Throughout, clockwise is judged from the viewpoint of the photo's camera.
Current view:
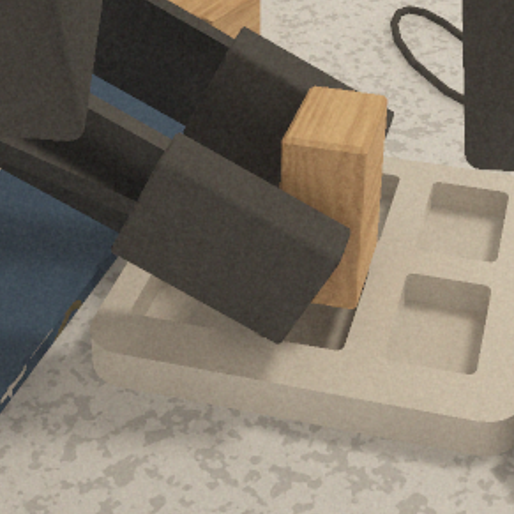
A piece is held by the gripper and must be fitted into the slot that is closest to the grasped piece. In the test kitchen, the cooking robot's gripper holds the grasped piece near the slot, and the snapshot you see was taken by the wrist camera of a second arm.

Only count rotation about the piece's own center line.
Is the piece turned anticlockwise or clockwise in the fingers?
Anticlockwise
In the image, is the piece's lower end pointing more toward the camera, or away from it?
Away
